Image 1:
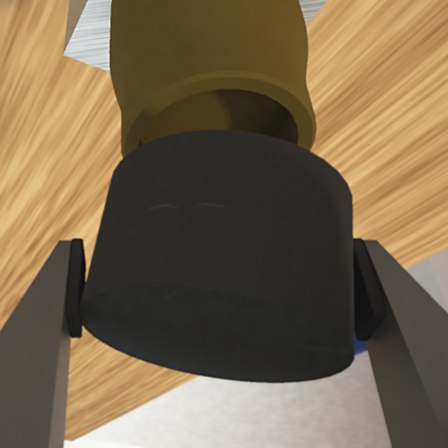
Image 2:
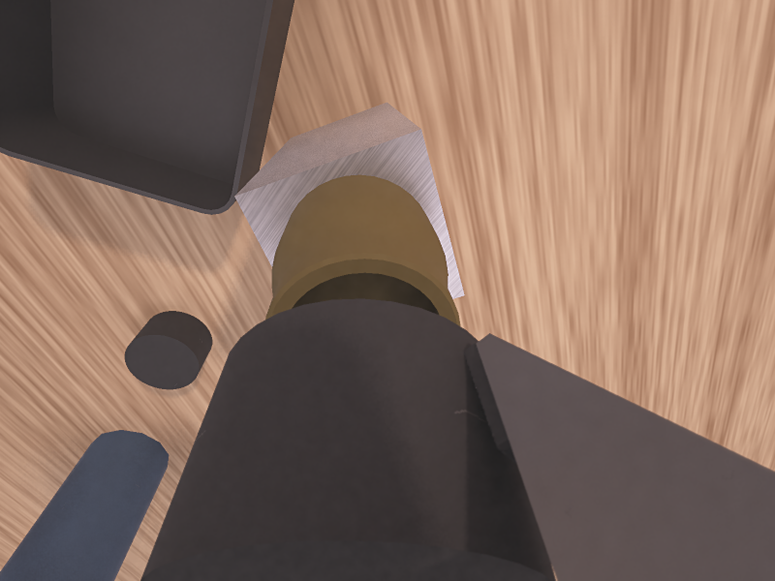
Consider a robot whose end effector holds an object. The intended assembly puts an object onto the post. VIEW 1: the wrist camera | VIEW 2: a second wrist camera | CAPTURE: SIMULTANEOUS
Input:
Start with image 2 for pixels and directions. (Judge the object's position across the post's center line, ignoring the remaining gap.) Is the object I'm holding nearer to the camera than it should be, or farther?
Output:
It's nearer than it should be.

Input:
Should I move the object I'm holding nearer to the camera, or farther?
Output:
I should move it farther.

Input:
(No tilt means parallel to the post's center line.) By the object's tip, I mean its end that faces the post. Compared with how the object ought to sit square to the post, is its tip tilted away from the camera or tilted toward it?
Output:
Toward it

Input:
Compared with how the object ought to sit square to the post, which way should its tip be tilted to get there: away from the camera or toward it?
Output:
Away from the camera

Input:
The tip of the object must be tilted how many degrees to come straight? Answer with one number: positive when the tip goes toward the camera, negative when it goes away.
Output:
-11.3°

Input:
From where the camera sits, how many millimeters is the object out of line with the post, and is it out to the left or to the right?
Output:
1 mm, to the left

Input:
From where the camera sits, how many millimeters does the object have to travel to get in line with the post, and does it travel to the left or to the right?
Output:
1 mm, to the right

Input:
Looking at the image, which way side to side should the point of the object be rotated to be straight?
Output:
Left
